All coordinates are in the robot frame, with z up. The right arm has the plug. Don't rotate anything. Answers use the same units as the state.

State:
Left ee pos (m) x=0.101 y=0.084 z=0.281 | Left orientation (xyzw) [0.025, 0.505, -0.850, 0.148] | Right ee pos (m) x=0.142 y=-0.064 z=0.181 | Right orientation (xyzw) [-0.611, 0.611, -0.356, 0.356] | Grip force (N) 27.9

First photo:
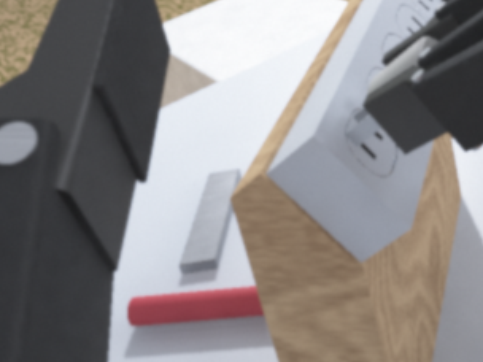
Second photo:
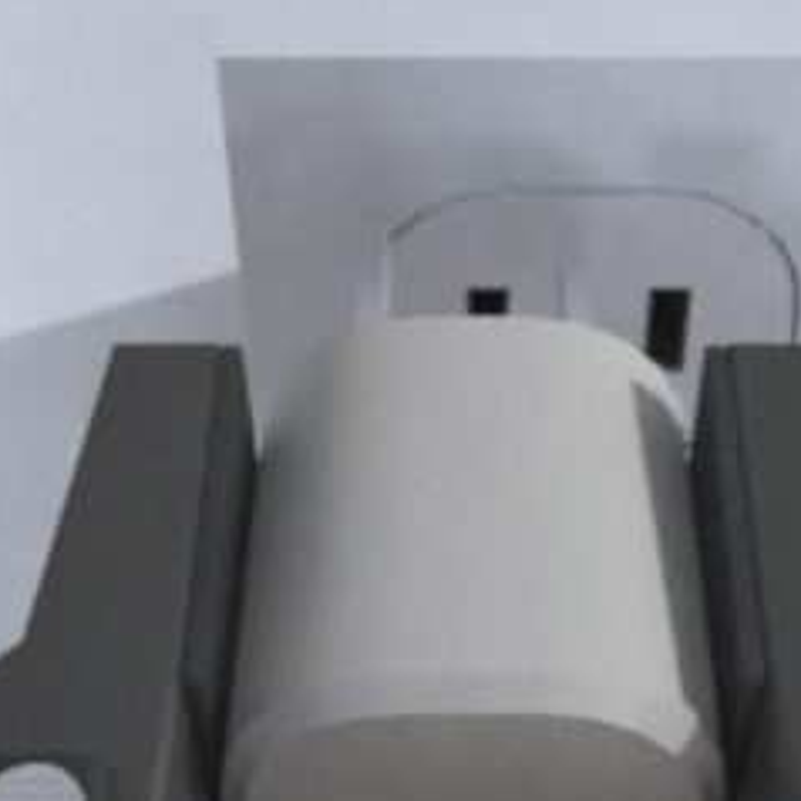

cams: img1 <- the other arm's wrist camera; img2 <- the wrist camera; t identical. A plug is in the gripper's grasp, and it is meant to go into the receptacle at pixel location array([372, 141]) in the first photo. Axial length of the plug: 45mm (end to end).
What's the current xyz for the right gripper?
x=0.142 y=-0.064 z=0.181
